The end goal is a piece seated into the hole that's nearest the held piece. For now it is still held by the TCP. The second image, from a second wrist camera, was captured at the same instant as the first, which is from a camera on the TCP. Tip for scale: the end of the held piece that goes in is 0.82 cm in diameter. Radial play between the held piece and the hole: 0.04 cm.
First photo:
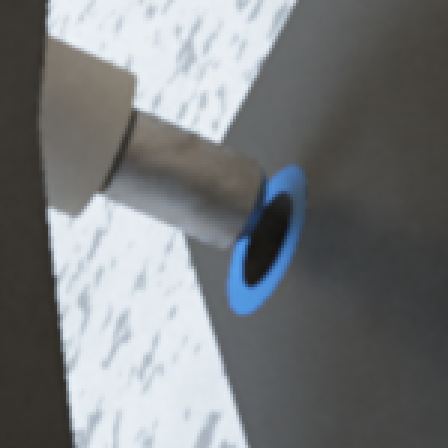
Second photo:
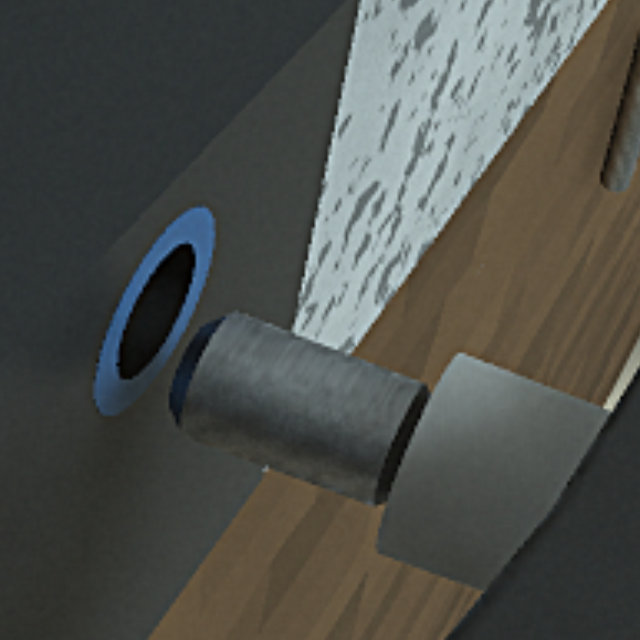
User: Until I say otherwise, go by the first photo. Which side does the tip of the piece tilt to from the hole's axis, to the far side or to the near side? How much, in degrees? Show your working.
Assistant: Tip at (252, 209)
10 mm back along its center line: (146, 163)
If it were straight, that would be at (148, 164)
The difference has a component of 1.3 px to the far side
At about 3.01 px/mm, that's 1.3 / 3.01 = 0.4 mm
Its rear end leans asin(0.4 / 10) = 2° that way, so its tip points to the near side
Answer: Near side, 2 degrees
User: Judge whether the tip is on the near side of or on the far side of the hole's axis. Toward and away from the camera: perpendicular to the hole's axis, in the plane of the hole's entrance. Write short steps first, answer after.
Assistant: The first photo: tip at (252, 209), hole at (266, 239)
The second photo: tip at (191, 366), hole at (156, 311)
Let g be the gap along the axis, d the offset away from the first photo's camera, and s the offset downward in the first photo
s ≈ -1.8 mm
In the first photo it looks 2.1 mm out along the axis: 0.94 g + 0.35 d = 2.1
In the second photo it looks 2.3 mm across the axis (down is positive): -0.91 d - 0.41 s = 2.3
Solving: g = 2.9 mm, d = -1.7 mm
Answer: Near side
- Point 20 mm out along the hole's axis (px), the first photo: (59, 149)
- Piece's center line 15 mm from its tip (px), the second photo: (436, 458)
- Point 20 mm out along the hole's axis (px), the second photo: (478, 447)
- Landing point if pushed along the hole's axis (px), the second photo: (144, 347)
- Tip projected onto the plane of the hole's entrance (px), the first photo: (281, 222)
